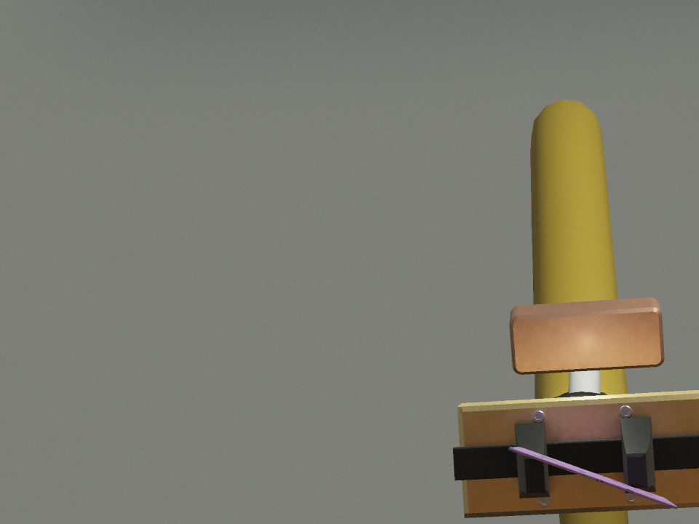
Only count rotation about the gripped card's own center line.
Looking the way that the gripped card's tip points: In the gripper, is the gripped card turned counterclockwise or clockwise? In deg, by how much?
counterclockwise, 22 degrees

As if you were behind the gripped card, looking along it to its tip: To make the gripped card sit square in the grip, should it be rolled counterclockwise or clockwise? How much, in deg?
clockwise, 22 degrees
